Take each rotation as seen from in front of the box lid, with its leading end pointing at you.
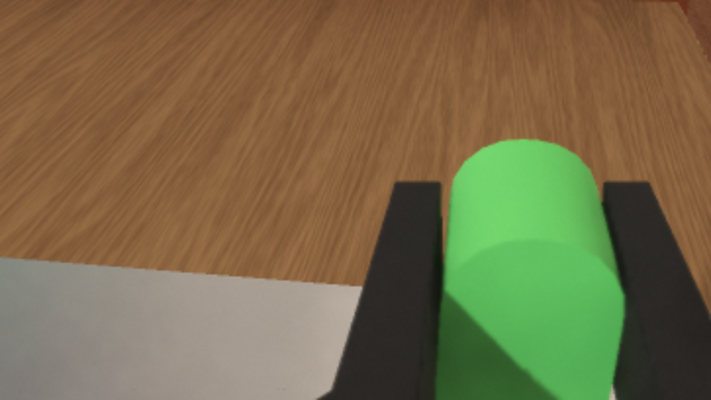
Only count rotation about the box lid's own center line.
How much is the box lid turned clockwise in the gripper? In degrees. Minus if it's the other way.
-4
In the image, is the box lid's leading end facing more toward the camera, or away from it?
away
